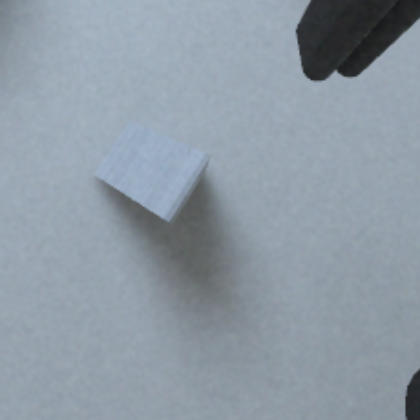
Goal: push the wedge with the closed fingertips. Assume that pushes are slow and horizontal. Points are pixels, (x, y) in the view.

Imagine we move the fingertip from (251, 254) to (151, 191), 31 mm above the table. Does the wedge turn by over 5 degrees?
Yes
